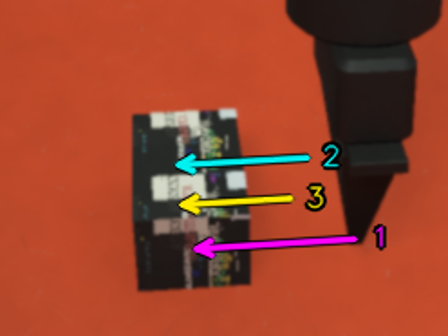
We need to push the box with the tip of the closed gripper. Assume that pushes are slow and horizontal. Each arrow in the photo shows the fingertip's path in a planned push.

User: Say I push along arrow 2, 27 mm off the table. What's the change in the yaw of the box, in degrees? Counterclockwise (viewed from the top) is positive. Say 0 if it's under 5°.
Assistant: 18
